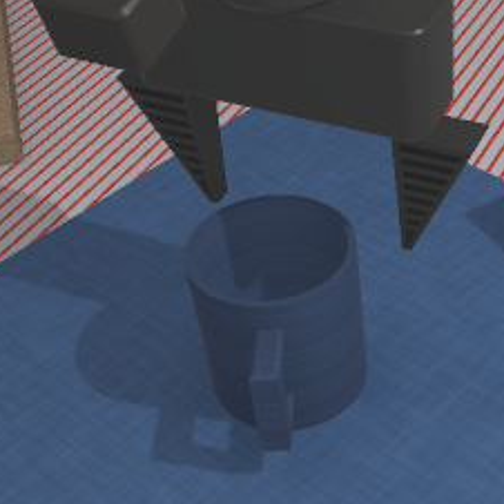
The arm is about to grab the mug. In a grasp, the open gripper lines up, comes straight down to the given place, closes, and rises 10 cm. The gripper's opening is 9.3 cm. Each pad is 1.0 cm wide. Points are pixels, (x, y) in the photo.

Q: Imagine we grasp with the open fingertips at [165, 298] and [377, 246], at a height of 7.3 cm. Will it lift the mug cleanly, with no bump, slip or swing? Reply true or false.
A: true
